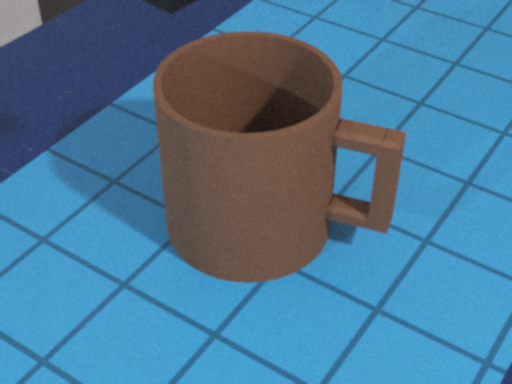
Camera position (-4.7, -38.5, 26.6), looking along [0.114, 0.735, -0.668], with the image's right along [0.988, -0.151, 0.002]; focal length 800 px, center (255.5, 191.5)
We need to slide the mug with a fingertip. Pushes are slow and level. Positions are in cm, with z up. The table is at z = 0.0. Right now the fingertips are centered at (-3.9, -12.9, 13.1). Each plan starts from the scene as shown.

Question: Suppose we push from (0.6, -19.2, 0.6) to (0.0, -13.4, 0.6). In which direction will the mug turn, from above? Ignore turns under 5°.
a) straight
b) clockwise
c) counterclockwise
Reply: a

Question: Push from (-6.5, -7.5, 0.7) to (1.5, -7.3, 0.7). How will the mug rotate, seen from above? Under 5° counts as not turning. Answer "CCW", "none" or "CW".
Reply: CW
